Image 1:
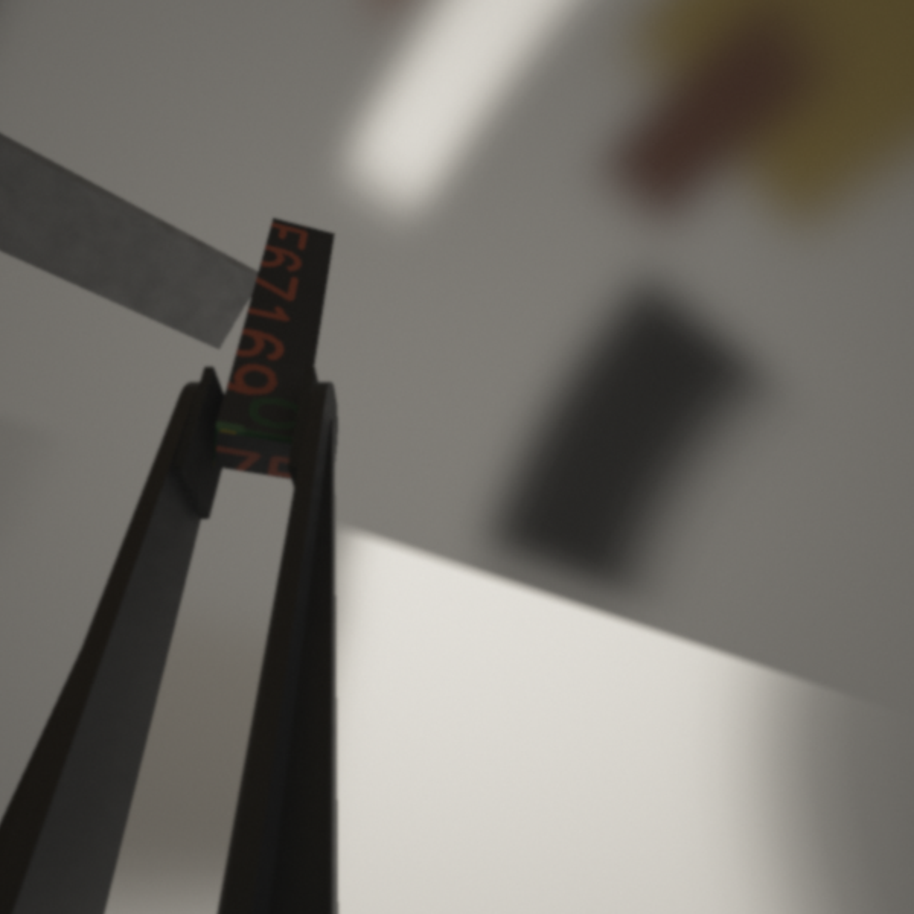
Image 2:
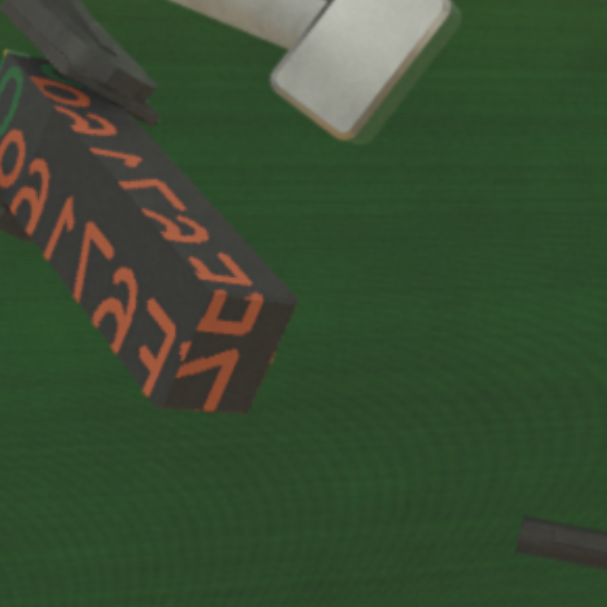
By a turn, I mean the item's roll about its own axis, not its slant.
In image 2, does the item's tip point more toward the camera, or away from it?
toward
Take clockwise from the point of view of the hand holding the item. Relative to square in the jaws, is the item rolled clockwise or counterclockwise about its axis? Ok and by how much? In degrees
17° clockwise
